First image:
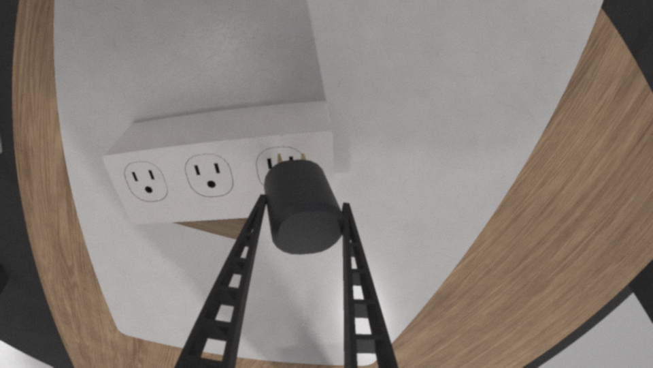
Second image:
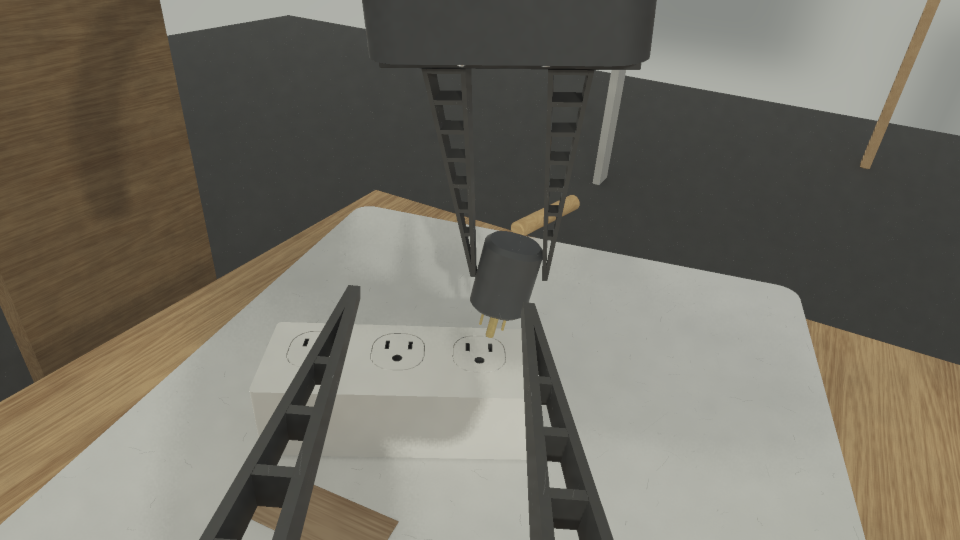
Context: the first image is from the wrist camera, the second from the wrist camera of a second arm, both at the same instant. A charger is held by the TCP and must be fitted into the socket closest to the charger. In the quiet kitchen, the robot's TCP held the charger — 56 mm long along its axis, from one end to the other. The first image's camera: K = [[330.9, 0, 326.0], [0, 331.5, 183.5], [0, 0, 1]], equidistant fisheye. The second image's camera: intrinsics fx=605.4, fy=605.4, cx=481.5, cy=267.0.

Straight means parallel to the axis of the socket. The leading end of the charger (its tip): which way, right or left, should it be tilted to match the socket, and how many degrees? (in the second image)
Right, 9°

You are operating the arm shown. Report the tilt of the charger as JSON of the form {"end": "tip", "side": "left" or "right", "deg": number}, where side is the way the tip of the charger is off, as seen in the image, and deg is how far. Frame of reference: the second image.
{"end": "tip", "side": "left", "deg": 9}

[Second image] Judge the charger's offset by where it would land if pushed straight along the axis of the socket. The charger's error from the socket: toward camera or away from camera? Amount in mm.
Away from camera, 8.7 mm.

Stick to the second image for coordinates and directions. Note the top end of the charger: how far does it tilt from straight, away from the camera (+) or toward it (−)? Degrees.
3°

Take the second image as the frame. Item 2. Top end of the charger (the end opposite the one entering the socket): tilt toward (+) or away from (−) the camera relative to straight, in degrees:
-3°

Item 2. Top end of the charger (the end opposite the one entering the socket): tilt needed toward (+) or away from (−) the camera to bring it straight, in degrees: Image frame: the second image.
3°

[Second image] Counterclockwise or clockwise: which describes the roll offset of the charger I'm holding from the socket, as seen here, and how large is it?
Clockwise, 9°.

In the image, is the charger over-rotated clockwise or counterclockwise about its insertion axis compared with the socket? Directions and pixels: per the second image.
clockwise

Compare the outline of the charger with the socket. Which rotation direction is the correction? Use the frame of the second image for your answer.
Counterclockwise

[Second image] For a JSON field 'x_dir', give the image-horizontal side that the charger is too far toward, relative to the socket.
right

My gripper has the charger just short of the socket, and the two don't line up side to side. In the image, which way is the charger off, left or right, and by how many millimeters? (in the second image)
Right, 5.3 mm

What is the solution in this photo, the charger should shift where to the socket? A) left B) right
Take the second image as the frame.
A
